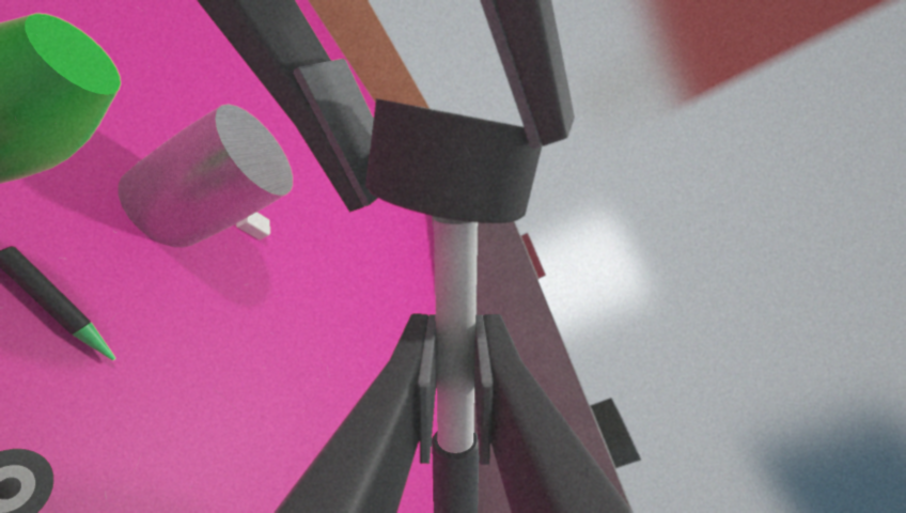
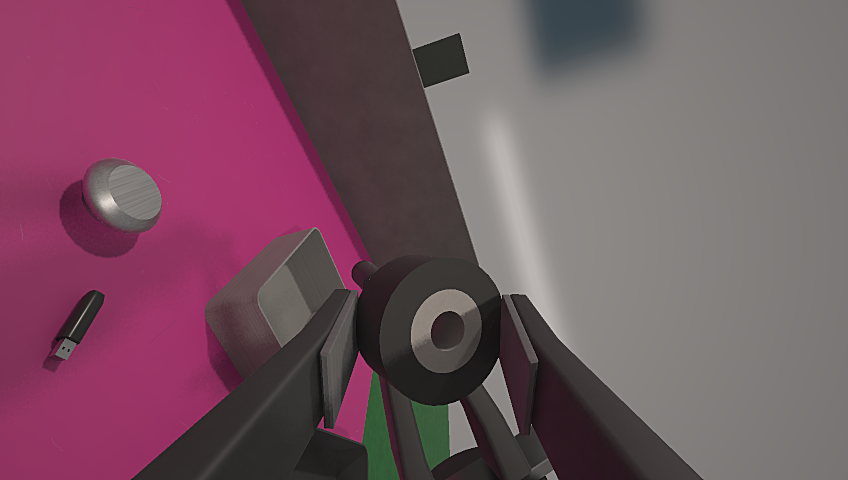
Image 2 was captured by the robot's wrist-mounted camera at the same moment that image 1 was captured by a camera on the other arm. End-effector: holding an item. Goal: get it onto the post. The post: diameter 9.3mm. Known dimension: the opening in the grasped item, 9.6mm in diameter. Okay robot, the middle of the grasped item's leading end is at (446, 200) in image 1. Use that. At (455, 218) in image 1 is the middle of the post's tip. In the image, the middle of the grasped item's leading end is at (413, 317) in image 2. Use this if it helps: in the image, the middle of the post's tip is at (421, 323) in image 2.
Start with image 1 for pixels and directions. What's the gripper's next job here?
Tilt the item's rear end 10 degrees left, pivoting on its leading end. Move the item 2 mm right and 4 mm to the near side. Then guide it straight on.
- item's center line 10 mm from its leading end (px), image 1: (454, 154)
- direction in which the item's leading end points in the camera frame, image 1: [-0.18, 0.93, 0.32]
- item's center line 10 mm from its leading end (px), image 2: (431, 324)
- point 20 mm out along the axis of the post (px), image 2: (447, 346)
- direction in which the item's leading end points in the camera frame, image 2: [-0.48, -0.01, 0.88]
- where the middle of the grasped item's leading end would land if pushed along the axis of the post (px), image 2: (410, 314)
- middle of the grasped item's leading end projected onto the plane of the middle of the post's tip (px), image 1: (446, 214)

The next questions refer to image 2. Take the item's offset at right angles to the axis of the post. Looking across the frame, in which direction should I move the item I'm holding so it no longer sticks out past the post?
To the right.
